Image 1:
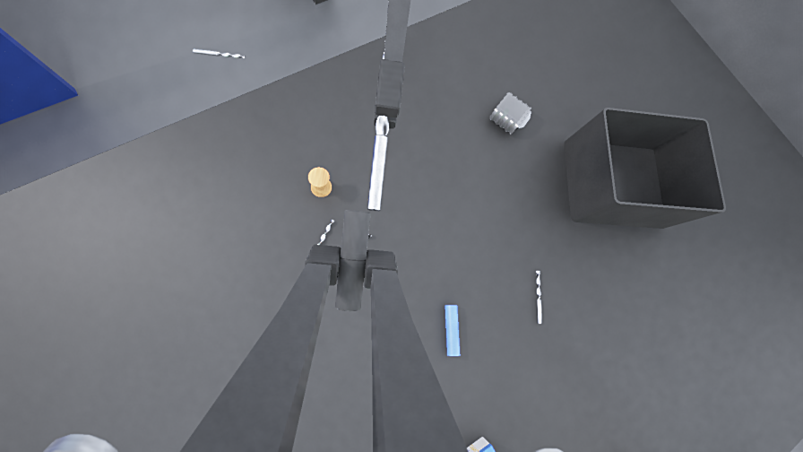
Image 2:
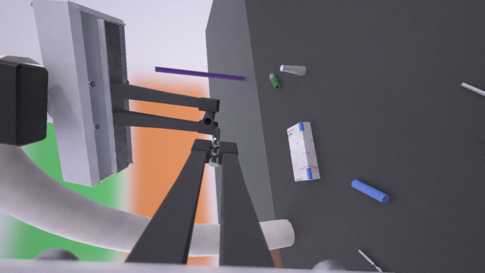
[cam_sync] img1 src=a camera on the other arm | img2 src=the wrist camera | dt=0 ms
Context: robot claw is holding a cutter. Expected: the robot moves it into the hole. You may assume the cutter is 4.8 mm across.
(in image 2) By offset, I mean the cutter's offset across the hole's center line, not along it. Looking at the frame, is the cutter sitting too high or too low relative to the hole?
Too low
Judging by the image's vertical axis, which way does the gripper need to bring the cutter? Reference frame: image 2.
Up
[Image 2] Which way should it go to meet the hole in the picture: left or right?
Left
